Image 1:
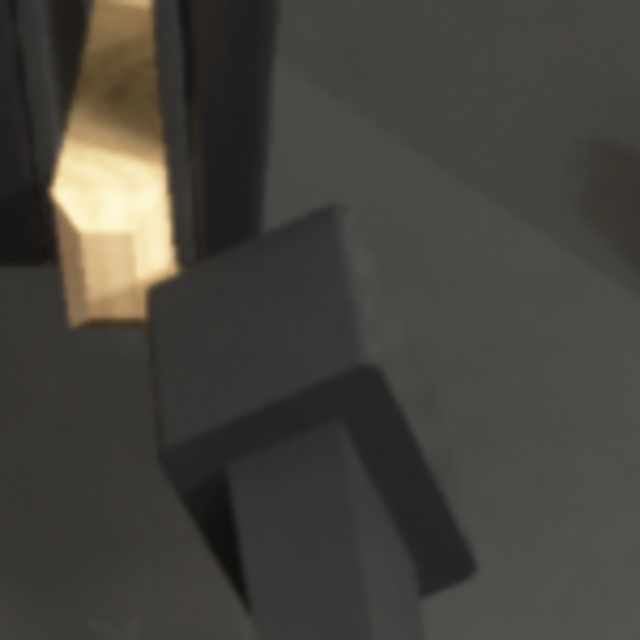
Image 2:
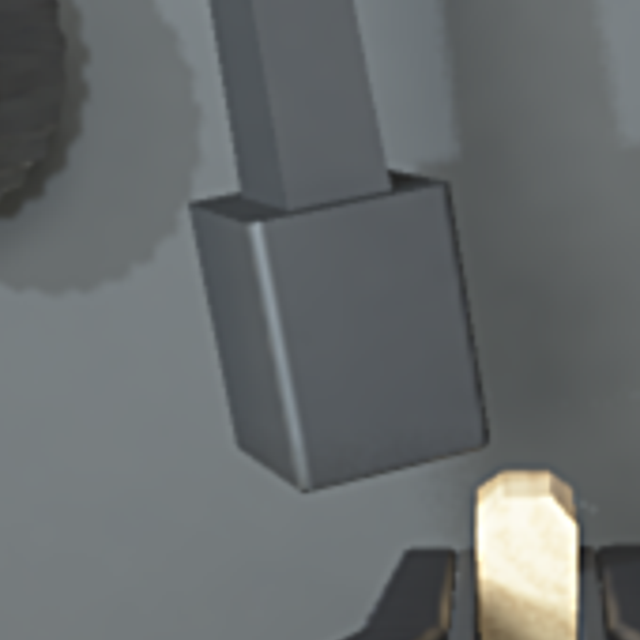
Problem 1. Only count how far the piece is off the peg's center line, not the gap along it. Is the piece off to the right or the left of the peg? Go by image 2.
It's off to the left.
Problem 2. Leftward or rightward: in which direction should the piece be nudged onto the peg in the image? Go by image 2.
Rightward
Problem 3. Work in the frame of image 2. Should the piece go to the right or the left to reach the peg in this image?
The right
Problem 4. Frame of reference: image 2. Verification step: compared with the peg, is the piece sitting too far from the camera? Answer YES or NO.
YES
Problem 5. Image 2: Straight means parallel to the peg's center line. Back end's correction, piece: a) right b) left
a
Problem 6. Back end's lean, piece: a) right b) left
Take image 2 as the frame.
b
